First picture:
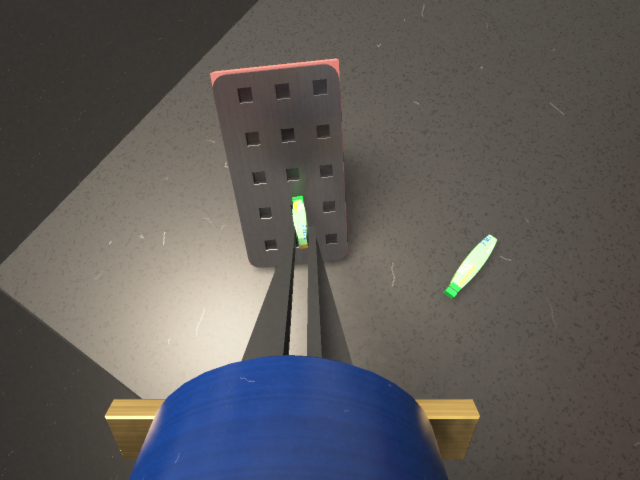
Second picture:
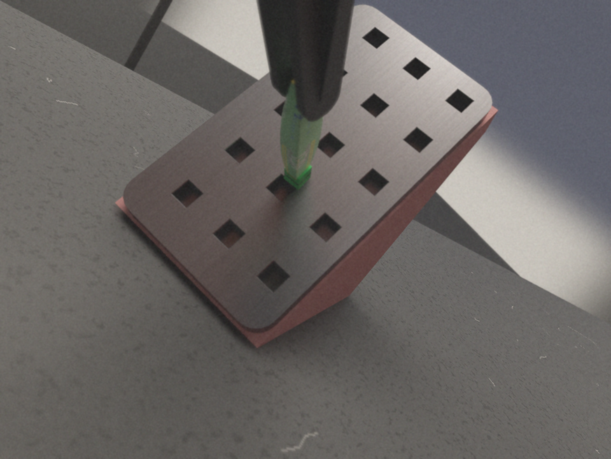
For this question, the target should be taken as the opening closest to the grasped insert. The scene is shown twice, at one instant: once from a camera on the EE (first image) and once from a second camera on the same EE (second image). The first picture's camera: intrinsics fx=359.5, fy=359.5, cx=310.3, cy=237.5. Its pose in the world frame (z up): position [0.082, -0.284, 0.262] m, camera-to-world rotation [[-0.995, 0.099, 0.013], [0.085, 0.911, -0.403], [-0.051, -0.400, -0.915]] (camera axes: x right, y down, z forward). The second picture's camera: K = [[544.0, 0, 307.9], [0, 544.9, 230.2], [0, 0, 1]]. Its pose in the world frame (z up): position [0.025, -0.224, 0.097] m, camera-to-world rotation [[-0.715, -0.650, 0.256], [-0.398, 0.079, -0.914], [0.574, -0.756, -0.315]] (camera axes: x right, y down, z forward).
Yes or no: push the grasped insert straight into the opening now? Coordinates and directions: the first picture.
No. Tilt the grasped insert's back end 2.2 degrees to the left, pivoting on its leading end. Roll it 3.5 degrees clockwise, as seen from its back end. Move the grasped insert 0.8 mm to the left and 6.9 mm further from the camera. Then slide it straight in.
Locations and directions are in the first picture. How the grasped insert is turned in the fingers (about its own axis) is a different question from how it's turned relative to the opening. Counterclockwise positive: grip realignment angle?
-8.8°
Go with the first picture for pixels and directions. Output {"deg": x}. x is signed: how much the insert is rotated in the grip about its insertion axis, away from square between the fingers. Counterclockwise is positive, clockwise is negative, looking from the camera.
{"deg": 8.8}
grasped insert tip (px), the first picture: [298, 201]
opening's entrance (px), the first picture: [297, 210]
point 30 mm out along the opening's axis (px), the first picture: [297, 230]
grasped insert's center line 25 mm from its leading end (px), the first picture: [300, 216]
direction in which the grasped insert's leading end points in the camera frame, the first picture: [-0.08, -0.48, 0.87]
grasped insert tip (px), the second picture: [297, 178]
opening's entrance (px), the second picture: [281, 187]
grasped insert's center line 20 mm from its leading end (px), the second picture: [299, 151]
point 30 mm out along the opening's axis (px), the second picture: [279, 143]
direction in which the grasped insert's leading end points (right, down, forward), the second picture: [-0.06, 0.37, 0.93]
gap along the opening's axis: 0.3 mm
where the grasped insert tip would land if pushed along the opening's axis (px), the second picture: [297, 178]
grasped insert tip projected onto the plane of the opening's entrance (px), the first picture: [298, 200]
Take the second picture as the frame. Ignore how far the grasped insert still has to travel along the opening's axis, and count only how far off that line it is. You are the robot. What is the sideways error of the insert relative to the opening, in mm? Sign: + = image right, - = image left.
+5.9 mm
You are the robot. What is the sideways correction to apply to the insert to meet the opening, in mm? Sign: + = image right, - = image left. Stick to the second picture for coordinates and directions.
-5.9 mm
